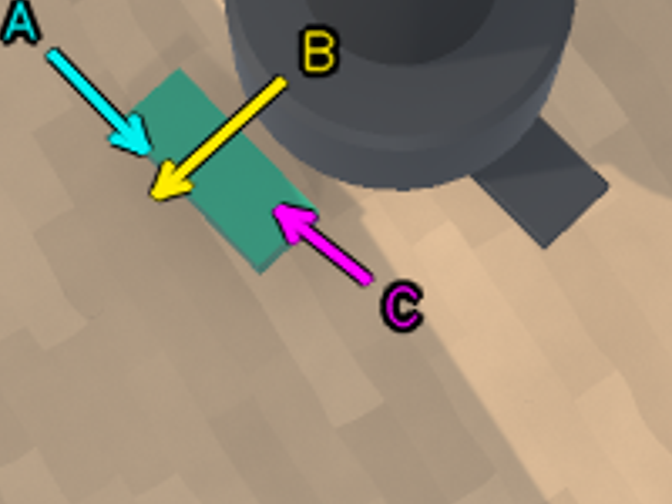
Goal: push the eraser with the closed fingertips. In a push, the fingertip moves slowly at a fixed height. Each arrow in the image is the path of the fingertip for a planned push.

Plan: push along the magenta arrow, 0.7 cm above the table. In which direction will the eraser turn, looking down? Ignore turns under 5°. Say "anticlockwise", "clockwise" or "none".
none
